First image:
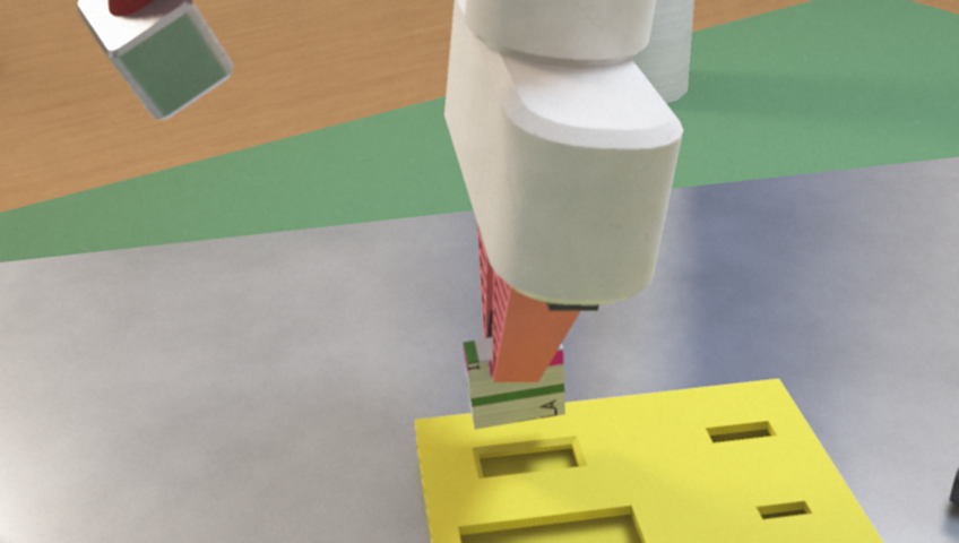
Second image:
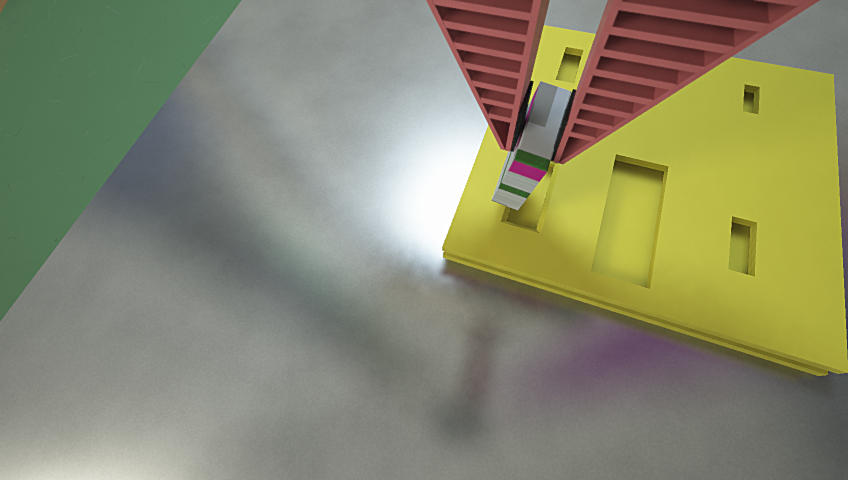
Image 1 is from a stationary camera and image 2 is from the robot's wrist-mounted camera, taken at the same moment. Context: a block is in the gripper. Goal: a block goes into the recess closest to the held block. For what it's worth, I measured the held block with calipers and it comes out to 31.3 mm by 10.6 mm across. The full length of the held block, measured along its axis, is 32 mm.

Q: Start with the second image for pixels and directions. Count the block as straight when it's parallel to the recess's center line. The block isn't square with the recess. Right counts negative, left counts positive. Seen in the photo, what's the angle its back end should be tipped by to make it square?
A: 9°

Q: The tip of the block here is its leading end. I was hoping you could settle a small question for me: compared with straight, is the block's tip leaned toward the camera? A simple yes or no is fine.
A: No

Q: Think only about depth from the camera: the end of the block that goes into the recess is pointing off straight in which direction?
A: Away from the camera

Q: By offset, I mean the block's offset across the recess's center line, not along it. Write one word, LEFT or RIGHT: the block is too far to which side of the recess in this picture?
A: LEFT
